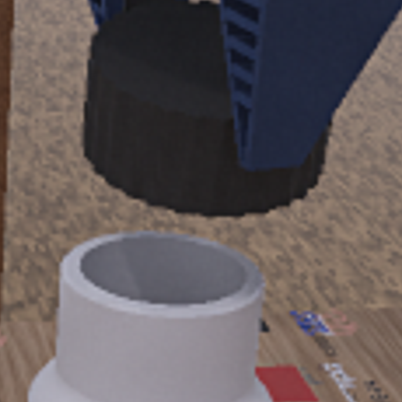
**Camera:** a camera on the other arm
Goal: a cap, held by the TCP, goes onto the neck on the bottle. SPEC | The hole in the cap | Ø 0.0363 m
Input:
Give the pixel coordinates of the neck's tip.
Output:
(163, 269)
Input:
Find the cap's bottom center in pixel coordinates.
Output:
(202, 150)
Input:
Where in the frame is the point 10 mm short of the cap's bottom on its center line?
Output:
(209, 98)
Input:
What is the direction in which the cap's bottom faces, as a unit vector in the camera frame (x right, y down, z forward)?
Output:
[-0.08, 0.82, 0.56]
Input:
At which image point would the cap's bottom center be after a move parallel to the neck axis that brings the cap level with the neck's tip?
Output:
(191, 269)
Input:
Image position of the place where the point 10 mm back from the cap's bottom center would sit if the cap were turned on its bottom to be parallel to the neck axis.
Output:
(207, 93)
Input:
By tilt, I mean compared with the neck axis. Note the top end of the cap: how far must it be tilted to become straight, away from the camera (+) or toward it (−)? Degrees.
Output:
11°
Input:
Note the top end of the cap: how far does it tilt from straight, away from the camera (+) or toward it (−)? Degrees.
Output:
-11°
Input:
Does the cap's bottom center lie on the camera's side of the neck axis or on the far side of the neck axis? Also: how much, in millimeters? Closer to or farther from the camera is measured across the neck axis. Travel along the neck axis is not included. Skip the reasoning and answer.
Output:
1.3 mm to the far side
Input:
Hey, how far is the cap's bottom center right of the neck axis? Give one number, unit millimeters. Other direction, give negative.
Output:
4.9
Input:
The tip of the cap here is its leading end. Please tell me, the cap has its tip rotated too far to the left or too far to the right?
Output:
Too far to the left.
